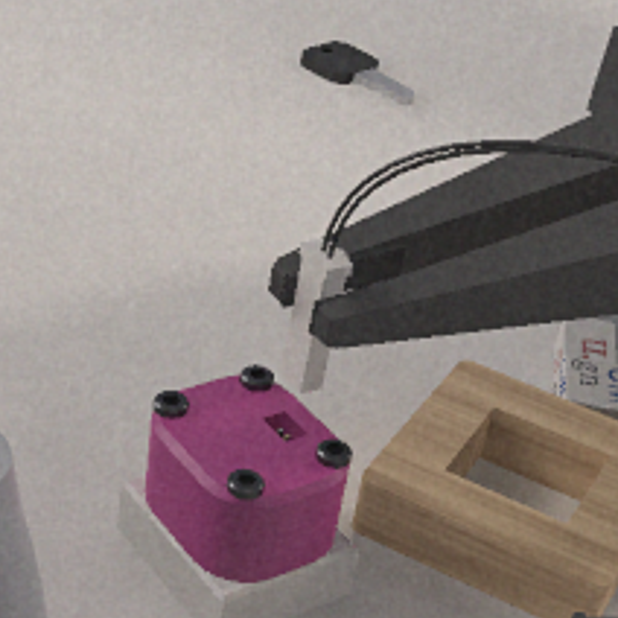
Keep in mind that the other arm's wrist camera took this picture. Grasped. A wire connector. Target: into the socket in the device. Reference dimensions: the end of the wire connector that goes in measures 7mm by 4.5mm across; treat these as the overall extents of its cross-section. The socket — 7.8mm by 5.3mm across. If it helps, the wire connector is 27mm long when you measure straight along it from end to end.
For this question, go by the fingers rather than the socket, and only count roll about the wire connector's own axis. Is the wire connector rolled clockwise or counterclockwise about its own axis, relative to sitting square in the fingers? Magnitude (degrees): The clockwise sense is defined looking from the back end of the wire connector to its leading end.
Hard to tell from this view: somewhere between 22° clockwise and 8° counterclockwise. A closer look or another angle would help.
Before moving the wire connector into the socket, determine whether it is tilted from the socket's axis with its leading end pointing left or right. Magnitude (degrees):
Left, 1°
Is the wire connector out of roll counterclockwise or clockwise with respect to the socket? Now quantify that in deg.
Hard to tell from this view: somewhere between 18° clockwise and 12° counterclockwise. I'd look again from closer, or from another side.
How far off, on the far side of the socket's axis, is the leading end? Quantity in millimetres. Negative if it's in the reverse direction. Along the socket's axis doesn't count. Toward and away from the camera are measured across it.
-2.5
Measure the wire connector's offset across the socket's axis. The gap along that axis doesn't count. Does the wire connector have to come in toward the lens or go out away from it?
out
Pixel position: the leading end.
(300, 381)
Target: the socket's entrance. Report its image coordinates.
(285, 426)
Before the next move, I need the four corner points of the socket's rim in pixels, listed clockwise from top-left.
(261, 418), (284, 411), (308, 434), (285, 442)
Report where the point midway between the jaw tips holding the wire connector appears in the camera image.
(297, 305)
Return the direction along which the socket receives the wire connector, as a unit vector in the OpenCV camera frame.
[-0.10, 0.74, 0.66]
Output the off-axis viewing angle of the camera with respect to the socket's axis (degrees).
53°
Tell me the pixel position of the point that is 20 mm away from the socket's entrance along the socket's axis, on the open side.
(300, 337)
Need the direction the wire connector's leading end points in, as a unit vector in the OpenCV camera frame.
[-0.12, 0.72, 0.69]
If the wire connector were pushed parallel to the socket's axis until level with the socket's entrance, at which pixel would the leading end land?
(291, 435)
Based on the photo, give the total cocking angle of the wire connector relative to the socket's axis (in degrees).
2°
